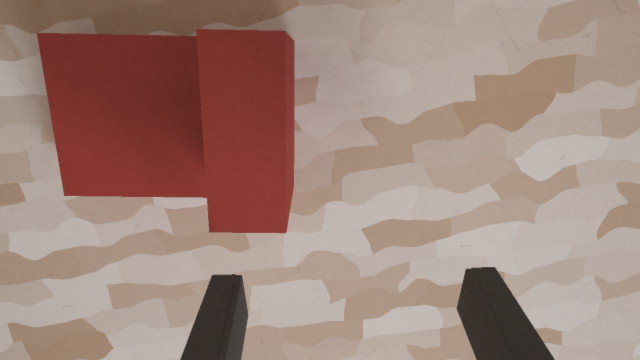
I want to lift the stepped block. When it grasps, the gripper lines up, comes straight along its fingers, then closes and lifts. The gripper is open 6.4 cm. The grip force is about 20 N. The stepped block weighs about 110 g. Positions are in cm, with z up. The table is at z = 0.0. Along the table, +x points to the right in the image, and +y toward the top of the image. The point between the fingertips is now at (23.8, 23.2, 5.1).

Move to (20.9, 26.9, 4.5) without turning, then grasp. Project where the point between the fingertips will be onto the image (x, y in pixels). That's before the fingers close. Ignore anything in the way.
(253, 166)

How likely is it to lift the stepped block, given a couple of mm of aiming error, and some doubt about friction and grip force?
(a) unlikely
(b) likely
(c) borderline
b

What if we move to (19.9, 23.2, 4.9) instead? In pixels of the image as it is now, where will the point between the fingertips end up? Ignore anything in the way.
(225, 288)

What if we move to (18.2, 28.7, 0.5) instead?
(192, 89)

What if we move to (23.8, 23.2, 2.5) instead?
(346, 252)

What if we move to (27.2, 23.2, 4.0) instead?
(454, 272)

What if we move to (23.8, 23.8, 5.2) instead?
(354, 273)

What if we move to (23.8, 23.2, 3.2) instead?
(347, 260)
